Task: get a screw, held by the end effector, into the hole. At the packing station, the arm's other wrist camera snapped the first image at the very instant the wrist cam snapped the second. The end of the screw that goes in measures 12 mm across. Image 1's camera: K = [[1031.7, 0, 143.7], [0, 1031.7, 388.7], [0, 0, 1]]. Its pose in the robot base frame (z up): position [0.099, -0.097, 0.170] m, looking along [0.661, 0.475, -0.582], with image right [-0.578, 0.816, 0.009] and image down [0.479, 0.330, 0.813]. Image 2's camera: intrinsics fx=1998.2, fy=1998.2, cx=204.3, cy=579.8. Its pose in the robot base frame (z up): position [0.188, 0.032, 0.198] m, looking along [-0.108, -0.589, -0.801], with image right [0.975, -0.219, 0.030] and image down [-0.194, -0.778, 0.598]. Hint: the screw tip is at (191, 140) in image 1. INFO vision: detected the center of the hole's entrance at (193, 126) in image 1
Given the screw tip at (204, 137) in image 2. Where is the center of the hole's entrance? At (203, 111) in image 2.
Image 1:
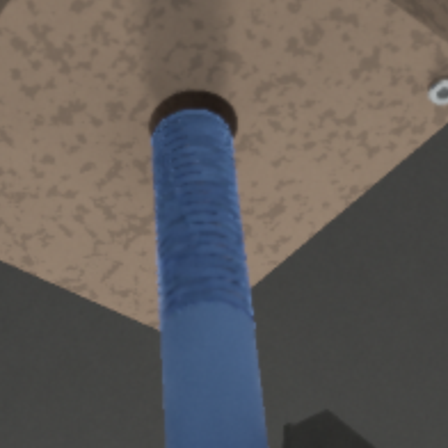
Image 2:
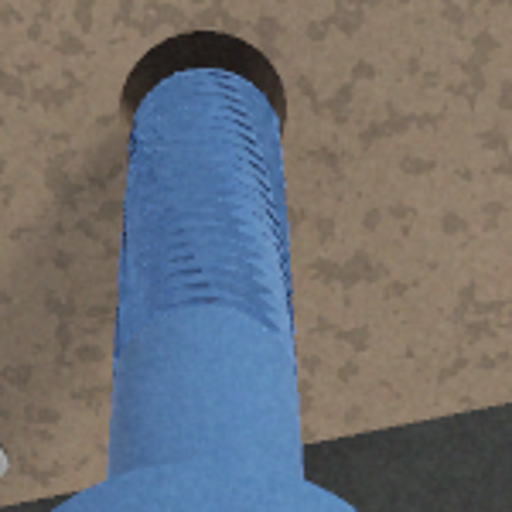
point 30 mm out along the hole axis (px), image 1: (201, 278)
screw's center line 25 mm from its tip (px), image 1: (201, 264)
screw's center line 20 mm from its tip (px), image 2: (204, 259)
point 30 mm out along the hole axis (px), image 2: (216, 295)
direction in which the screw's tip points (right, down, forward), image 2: [0.00, -0.60, 0.80]
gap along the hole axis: 3 mm
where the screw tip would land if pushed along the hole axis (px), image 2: (203, 118)
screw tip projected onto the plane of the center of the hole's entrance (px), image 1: (190, 124)

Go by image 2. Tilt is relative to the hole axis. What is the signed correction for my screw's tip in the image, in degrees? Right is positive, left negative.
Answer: -2°

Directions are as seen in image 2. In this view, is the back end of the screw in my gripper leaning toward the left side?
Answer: Yes

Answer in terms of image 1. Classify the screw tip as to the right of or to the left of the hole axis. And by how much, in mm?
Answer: 0 mm

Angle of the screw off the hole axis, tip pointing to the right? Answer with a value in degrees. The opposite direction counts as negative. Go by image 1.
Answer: -1
